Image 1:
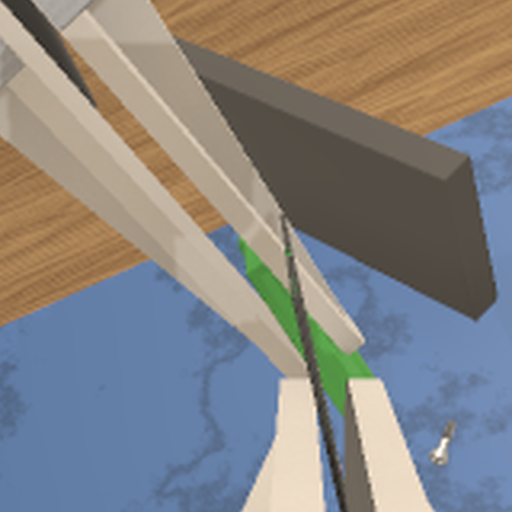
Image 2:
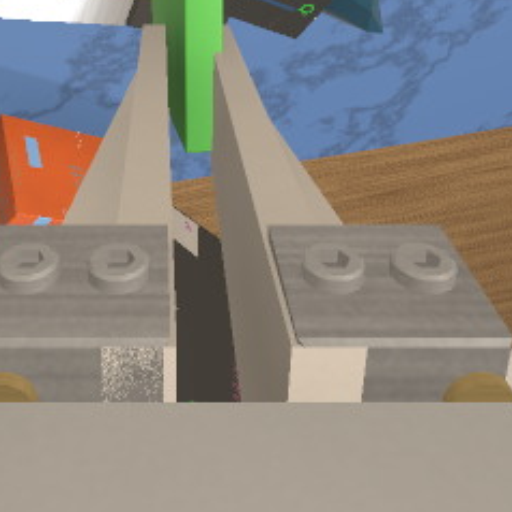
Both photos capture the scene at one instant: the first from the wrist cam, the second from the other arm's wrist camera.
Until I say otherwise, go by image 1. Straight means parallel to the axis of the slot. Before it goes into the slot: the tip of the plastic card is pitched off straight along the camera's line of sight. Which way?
Away from the lens
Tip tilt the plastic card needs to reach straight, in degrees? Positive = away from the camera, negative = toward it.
-2°
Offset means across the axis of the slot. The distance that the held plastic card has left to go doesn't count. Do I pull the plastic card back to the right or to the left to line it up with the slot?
right
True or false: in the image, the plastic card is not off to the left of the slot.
False
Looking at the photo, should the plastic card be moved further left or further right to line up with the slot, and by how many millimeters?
Further right, 2.3 mm
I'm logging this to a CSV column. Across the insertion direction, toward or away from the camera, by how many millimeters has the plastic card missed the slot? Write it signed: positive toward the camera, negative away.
14.4
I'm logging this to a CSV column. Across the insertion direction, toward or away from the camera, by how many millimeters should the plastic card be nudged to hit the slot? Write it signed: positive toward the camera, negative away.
-14.4
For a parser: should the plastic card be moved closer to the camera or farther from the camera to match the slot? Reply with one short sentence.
It should be moved farther from the camera.
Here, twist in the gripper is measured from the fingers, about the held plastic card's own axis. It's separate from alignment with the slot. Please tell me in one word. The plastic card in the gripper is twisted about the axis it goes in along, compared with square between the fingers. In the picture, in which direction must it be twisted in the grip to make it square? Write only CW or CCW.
CW
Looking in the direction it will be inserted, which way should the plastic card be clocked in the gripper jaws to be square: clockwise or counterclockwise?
Clockwise
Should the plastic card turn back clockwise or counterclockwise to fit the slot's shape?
counterclockwise
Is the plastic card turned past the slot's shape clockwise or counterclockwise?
clockwise
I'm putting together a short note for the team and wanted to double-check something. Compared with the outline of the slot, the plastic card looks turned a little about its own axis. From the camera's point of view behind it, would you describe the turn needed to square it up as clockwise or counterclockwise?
Counterclockwise
